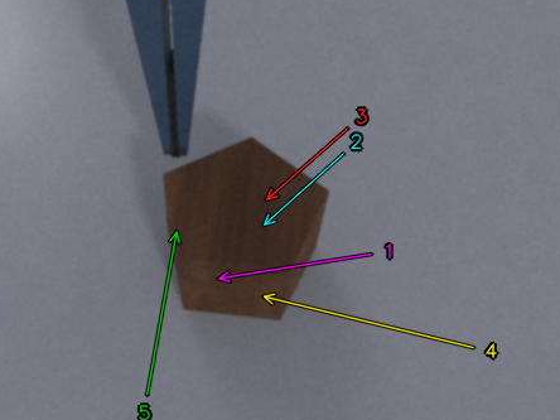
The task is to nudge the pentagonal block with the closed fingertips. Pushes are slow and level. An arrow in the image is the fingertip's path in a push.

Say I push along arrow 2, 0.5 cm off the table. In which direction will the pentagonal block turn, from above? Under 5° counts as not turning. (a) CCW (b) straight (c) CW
b
